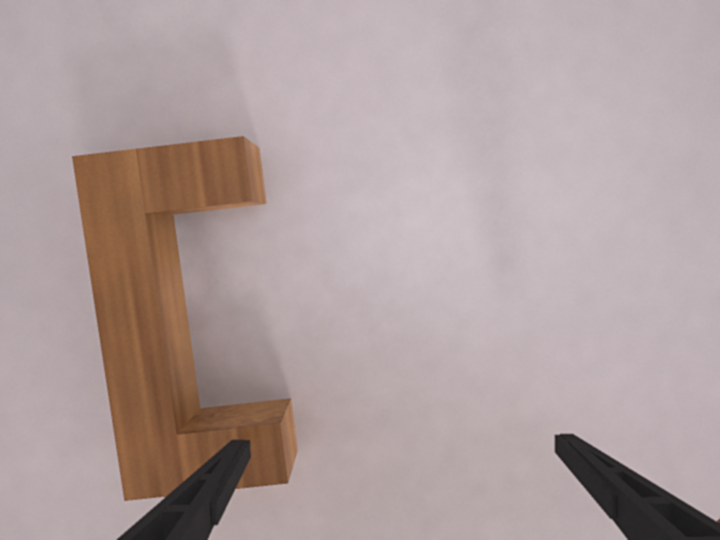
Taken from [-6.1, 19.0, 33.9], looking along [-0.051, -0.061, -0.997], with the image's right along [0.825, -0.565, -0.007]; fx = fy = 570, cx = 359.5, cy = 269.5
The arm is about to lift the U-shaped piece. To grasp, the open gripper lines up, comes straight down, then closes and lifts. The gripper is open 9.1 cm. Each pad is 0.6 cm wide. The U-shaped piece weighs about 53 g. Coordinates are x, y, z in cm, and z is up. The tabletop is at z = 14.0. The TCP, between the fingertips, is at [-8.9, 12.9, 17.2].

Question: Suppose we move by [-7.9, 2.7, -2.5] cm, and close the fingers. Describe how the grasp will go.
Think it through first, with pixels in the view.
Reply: Open fingertips: [35, 480] and [295, 476]
Their height above the table: 0.7 cm
Way in: clear.
The fingers overlap it by 1.9 cm from their tips.
They meet a corner or a slope.
That's too steep for friction to hold.
Answer: It slips out as the fingers close.
